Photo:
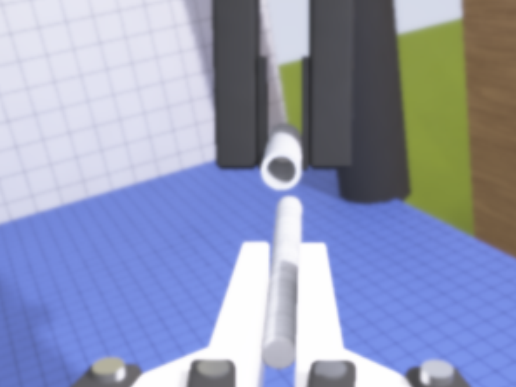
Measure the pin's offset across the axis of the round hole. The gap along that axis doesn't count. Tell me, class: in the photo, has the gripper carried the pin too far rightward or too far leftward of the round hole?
It has carried it too far rightward.

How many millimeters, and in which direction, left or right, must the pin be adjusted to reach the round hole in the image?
3.2 mm, left

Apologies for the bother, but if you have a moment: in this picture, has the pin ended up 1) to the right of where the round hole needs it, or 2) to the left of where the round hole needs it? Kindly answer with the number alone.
1

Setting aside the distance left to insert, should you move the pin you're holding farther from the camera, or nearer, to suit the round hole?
Nearer

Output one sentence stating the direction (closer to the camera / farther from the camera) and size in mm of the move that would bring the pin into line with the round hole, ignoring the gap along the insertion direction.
Move it 8.0 mm closer to the camera.

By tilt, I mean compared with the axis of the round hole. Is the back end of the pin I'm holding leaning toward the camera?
No.
